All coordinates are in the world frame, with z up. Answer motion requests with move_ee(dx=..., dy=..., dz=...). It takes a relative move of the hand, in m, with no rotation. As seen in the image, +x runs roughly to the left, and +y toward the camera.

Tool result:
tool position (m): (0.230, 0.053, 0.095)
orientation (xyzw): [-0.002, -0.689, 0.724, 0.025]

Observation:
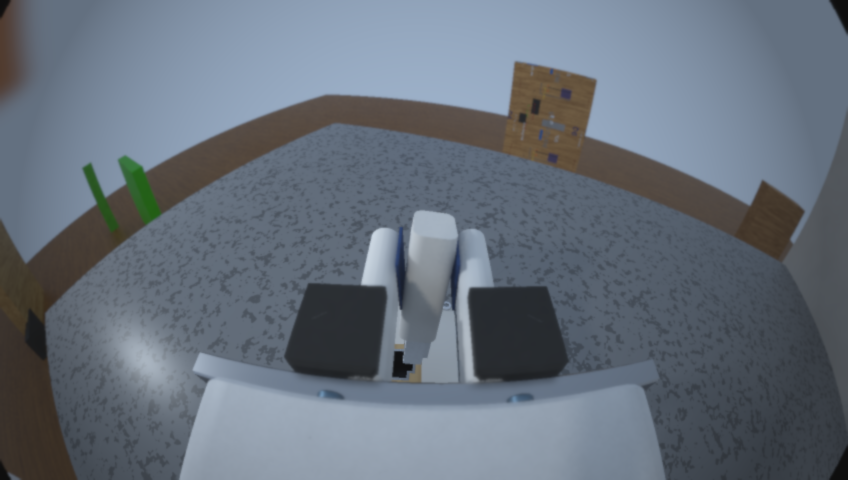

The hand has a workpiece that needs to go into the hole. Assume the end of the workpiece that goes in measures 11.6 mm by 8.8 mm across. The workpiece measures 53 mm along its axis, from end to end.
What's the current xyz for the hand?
(0.230, 0.053, 0.095)
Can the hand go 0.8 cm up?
move_ee(dx=0.000, dy=0.000, dz=0.008)
